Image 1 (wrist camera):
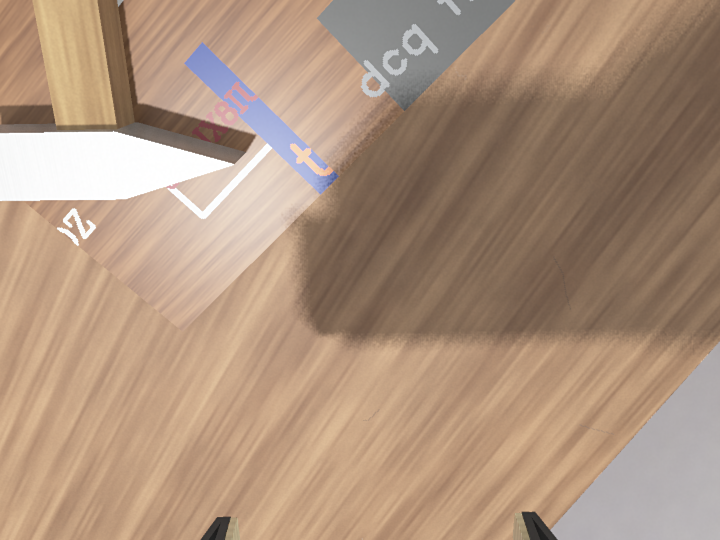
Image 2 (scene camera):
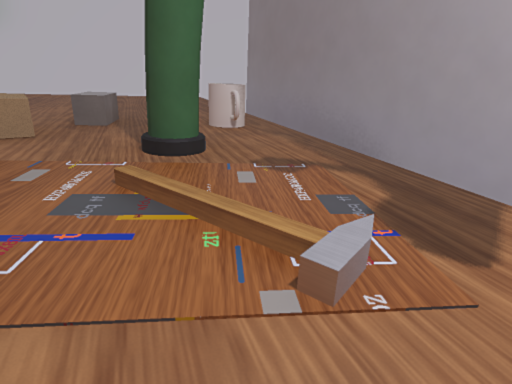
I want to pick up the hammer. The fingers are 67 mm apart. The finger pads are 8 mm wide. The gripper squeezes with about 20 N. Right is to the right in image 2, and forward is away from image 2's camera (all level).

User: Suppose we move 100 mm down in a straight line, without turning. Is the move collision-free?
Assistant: No.
